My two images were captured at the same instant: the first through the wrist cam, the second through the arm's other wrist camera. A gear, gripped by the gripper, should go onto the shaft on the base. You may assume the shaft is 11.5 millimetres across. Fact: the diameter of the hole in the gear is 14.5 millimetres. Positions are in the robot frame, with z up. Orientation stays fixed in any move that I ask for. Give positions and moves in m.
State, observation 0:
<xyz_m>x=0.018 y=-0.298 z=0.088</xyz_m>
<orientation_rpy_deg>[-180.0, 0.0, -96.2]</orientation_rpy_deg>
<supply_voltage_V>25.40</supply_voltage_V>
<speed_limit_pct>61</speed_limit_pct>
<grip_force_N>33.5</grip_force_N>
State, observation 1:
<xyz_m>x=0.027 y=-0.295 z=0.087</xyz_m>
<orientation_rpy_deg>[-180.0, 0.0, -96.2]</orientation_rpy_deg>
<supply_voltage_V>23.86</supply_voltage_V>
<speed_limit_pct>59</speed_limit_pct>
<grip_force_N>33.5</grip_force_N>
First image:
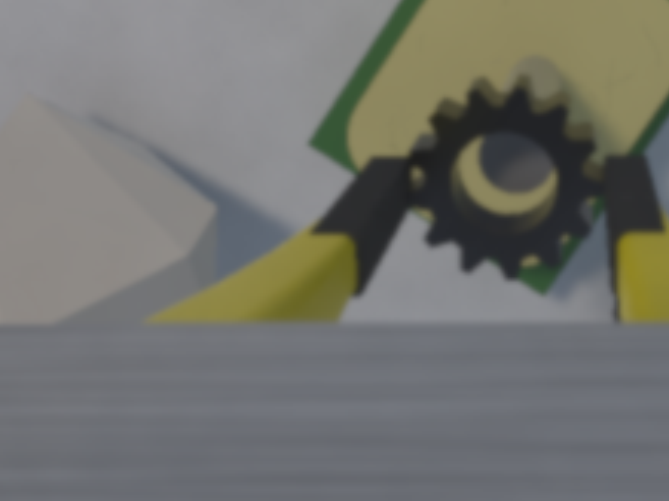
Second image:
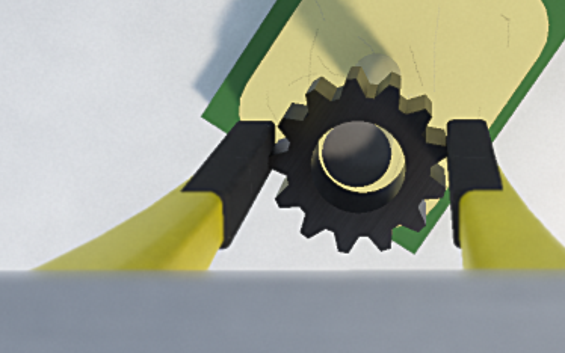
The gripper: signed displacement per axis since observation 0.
x=0.009 y=0.003 z=-0.001

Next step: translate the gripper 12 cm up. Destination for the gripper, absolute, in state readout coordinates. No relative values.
x=0.027 y=-0.295 z=0.207

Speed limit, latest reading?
59%
